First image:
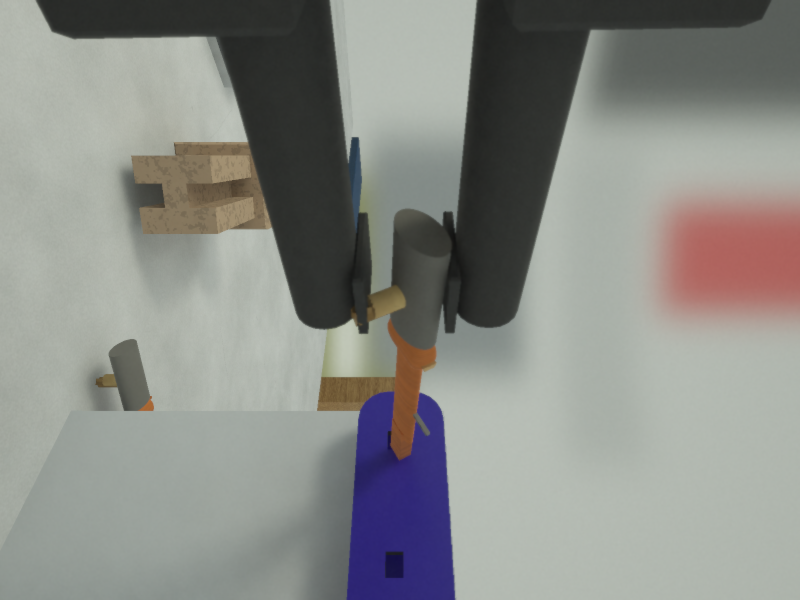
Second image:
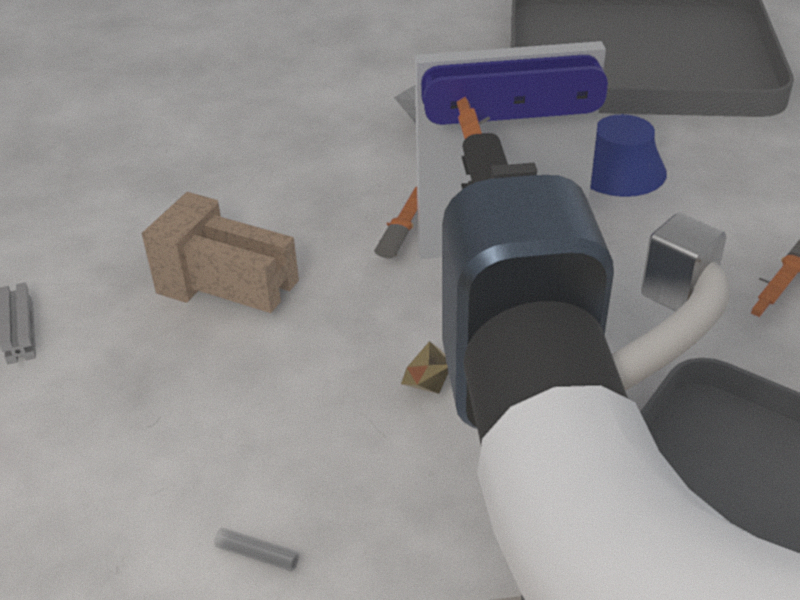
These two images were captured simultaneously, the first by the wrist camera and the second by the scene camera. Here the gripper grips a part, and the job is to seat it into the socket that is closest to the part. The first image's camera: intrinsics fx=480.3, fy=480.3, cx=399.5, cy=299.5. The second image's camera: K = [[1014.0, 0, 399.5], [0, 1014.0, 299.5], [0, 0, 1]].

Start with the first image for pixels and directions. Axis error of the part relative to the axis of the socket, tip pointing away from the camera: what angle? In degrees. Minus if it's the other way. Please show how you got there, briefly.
Tip at [400, 450]
50 mm back along its center line: [410, 346]
If it were straight, that would be at [400, 348]
The difference has a component of 1.8 px away from the camera
At about 3.86 px/mm, that's 1.8 / 3.86 = 0.5 mm
Its rear end leans asin(0.5 / 50) = 1° that way, so its tip points towards the camera
Answer: -1
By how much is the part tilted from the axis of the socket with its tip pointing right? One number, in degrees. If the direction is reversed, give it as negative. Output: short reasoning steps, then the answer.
Tip at [400, 450]
50 mm back along its center line: [410, 346]
If it were straight, that would be at [400, 348]
The difference has a component of 10.0 px right
At about 4.75 px/mm, that's 10.0 / 4.75 = 2.1 mm
Its rear end leans asin(2.1 / 50) = 2° that way, so its tip points left
Answer: -2
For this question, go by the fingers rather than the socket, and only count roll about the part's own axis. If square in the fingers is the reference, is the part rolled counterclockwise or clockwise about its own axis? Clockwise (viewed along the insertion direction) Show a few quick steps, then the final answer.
Across its tip, its midline runs from [394, 453] to [406, 447]
Square in the fingers, that would run from [394, 450] to [407, 450]
So it's rolled about 30° counterclockwise
Answer: Counterclockwise
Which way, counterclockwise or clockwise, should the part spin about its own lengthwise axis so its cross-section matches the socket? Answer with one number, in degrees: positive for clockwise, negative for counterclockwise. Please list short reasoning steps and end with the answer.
Across its tip, its midline runs from [394, 453] to [406, 447]
Matched to the socket, that would run from [394, 450] to [407, 450]
So it's rolled about 30° counterclockwise
Answer: 30
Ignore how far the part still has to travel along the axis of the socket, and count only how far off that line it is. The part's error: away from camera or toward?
Toward the camera.
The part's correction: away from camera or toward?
Away from the camera.
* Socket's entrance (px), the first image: [395, 440]
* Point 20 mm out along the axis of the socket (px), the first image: [394, 406]
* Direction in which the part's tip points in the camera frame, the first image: [-0.04, 0.67, 0.74]
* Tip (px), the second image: [462, 101]
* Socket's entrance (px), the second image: [456, 104]
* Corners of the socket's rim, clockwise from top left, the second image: [450, 101], [461, 100], [461, 108], [450, 109]
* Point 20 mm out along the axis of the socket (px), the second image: [462, 124]
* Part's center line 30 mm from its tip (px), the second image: [471, 130]
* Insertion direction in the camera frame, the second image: [-0.10, -0.65, 0.76]
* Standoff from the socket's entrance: 0.3 mm
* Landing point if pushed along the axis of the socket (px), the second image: [462, 101]
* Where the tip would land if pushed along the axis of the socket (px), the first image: [400, 450]
